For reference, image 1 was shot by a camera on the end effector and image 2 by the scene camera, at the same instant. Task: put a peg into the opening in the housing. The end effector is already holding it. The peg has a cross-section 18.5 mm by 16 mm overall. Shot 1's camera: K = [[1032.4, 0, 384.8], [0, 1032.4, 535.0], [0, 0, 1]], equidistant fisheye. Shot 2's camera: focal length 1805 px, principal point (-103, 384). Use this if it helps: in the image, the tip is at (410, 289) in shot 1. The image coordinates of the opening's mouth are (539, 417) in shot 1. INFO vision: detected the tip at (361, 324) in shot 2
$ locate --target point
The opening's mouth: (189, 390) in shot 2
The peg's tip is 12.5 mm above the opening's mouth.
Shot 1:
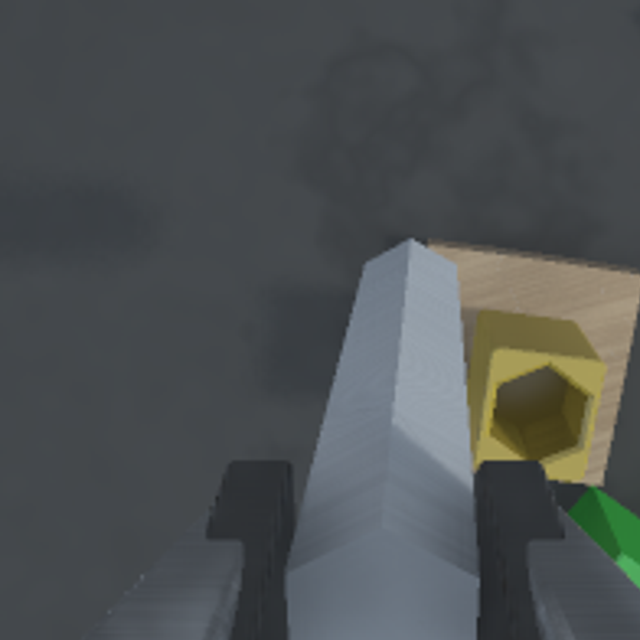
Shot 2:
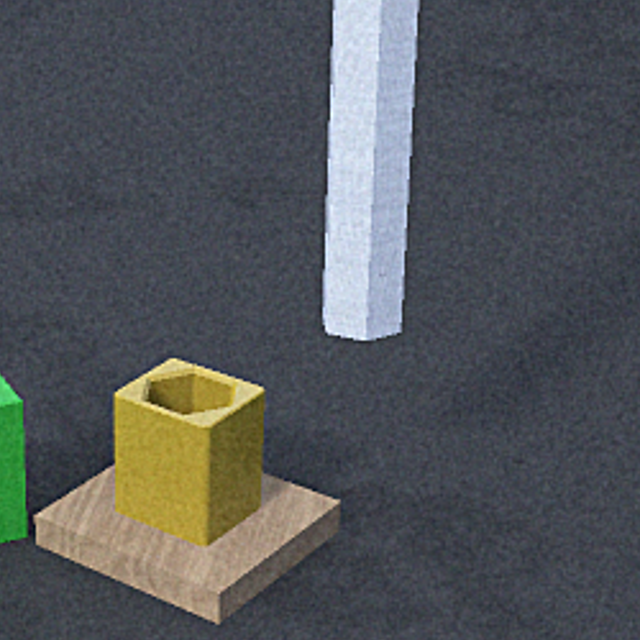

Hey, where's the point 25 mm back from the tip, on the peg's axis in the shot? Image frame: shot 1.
(407, 331)
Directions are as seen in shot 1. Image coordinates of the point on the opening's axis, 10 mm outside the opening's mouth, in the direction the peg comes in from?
(546, 435)
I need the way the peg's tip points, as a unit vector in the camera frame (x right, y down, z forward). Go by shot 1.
[0.05, -0.48, 0.87]
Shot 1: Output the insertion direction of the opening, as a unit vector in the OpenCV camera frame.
[0.00, -0.45, 0.89]
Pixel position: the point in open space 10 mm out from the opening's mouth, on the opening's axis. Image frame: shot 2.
(190, 351)
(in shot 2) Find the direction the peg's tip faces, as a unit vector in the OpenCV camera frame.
[0.06, 0.91, 0.40]
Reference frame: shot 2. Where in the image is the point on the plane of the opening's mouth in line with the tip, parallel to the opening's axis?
(358, 374)
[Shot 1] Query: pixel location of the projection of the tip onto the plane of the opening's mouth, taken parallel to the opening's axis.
(409, 274)
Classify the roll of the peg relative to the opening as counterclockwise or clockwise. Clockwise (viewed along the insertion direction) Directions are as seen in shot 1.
Counterclockwise
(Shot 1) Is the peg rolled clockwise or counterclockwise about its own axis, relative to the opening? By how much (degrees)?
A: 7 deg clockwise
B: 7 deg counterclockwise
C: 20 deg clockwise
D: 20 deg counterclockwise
B
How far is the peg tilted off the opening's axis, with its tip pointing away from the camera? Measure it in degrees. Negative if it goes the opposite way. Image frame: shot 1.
-1
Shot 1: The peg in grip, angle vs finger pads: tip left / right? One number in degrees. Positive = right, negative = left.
3
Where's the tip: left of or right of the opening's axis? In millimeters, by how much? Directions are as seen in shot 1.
16.3 mm left
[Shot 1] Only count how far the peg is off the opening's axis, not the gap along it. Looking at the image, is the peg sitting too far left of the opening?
Yes
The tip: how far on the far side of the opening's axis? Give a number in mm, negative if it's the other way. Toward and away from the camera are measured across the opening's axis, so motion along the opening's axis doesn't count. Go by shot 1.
-35.2
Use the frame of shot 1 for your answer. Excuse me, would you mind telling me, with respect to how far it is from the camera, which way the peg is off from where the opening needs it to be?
Too near the camera
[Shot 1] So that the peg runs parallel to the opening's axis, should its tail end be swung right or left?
Right
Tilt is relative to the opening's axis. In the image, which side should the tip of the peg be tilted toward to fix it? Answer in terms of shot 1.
Left
